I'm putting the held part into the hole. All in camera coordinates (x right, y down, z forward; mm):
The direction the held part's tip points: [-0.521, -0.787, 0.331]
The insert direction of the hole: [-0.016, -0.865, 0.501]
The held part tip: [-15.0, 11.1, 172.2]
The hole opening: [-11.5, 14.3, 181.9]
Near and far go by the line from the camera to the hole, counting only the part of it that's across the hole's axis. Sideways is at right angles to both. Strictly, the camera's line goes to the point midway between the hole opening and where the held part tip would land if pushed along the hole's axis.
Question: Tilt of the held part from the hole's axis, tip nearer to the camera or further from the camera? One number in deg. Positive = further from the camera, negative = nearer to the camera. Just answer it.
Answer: -4.6
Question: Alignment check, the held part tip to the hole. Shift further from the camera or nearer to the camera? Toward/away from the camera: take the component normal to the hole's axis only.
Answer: Further
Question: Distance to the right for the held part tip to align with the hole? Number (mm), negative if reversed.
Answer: 4.3
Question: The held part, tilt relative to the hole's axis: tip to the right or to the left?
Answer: Left
